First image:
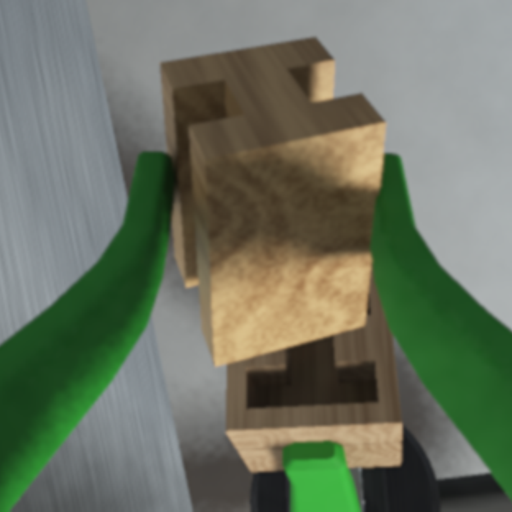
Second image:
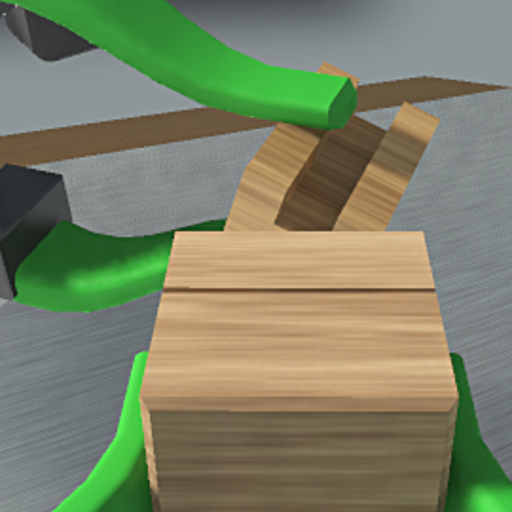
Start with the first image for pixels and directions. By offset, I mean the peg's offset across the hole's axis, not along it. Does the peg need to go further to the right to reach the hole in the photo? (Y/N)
Y
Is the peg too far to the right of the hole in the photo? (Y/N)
N
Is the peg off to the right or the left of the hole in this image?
The left
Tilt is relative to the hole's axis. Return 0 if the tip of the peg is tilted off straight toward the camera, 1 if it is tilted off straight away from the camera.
0
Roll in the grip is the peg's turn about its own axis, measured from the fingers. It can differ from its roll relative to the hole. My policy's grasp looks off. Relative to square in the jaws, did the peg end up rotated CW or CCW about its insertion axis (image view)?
CCW
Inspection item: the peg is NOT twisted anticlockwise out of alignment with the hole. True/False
False
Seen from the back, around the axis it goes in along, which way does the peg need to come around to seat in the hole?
Clockwise
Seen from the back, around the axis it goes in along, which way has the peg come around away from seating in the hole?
Counterclockwise
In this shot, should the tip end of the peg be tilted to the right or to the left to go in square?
It should be tilted to the right.
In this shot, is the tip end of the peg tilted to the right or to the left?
It's tilted to the left.
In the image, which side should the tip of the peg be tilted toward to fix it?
Right
